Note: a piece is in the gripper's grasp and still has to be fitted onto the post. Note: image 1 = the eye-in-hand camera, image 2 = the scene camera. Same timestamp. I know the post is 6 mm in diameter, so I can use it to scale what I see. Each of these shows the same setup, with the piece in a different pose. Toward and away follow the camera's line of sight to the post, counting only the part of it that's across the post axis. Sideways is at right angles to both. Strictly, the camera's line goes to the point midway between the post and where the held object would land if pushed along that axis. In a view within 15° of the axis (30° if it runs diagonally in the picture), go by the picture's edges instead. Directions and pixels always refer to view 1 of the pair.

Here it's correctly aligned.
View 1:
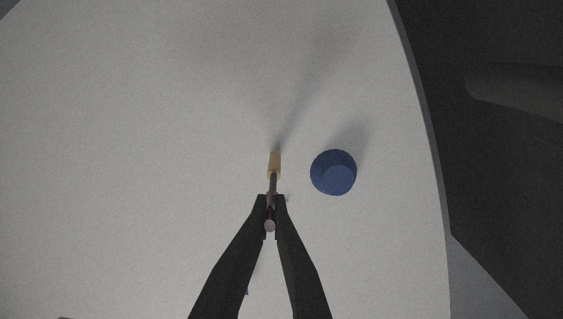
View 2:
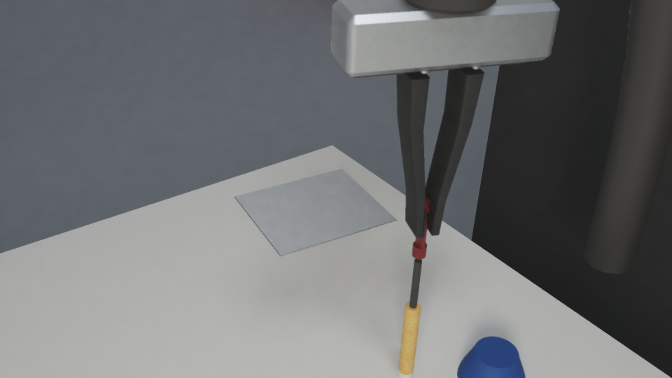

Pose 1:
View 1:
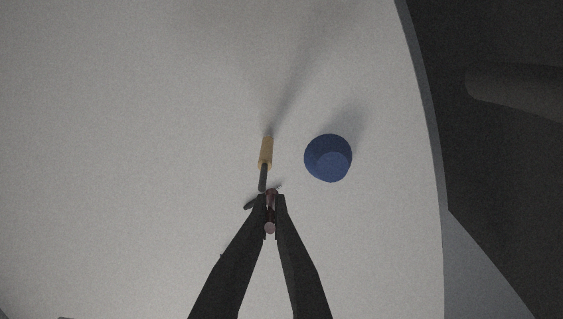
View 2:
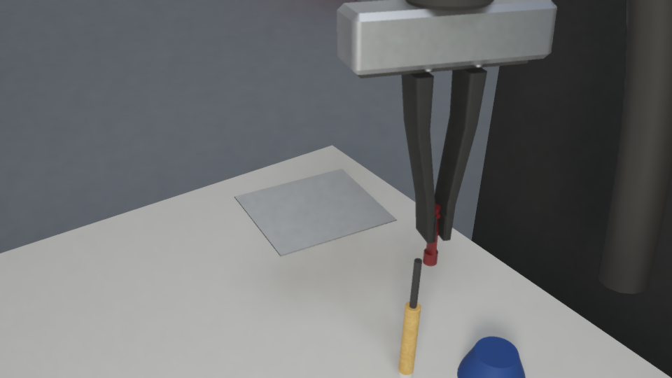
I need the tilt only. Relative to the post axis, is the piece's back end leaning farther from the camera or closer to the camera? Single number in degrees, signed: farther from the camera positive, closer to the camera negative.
-2

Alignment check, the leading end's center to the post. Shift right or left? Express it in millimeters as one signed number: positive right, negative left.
-7.9

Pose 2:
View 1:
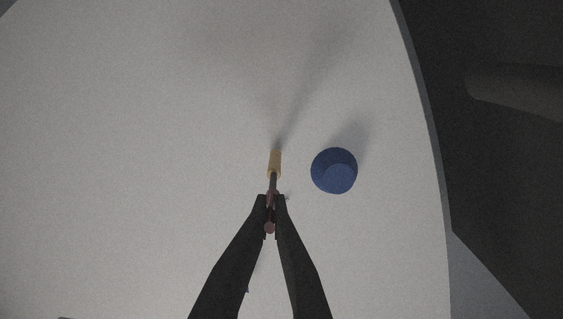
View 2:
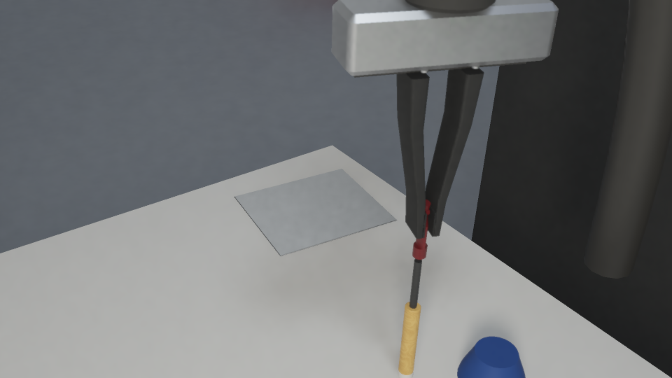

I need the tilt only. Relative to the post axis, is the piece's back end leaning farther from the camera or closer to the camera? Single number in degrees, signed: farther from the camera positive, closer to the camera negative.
2

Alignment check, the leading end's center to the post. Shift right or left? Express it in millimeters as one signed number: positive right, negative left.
-0.7

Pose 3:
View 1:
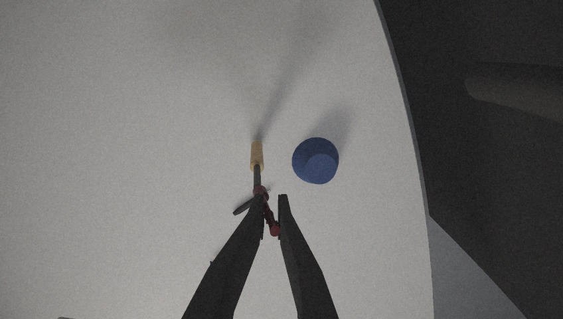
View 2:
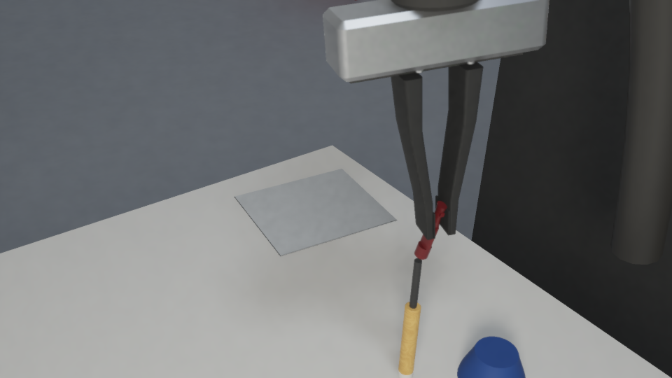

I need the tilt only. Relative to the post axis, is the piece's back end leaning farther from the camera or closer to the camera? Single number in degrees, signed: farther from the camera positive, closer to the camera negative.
8

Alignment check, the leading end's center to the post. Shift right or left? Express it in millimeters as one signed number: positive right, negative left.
-1.3

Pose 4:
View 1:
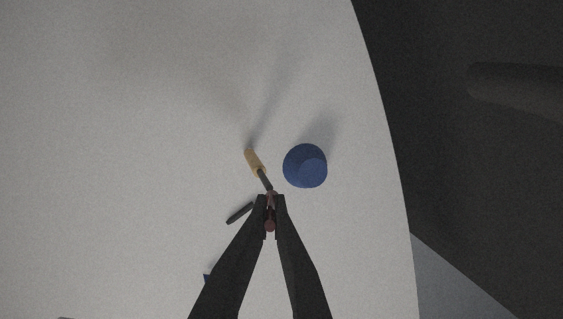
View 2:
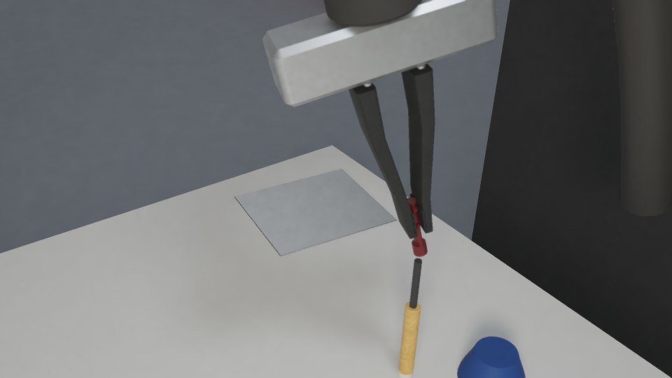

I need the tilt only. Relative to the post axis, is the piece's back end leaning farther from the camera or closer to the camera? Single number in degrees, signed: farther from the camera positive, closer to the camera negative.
-7

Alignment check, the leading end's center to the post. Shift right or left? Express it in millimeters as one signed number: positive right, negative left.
1.4

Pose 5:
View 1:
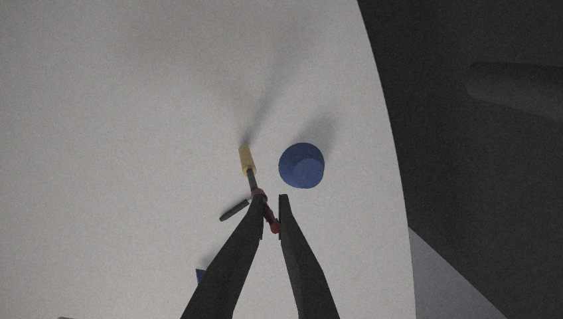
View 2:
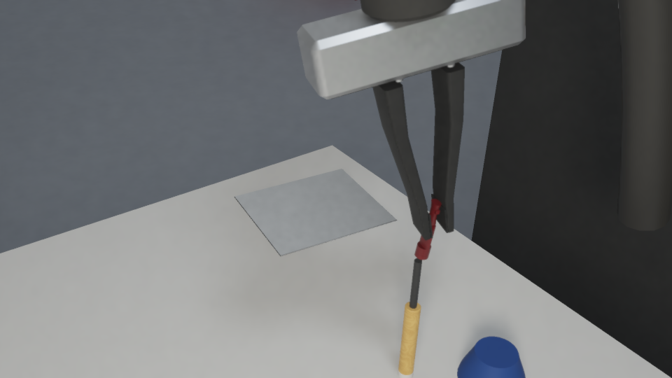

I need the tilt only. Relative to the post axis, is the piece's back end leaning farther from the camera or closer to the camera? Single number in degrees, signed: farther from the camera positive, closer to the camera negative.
4

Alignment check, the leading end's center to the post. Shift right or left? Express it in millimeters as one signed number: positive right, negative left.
-1.2
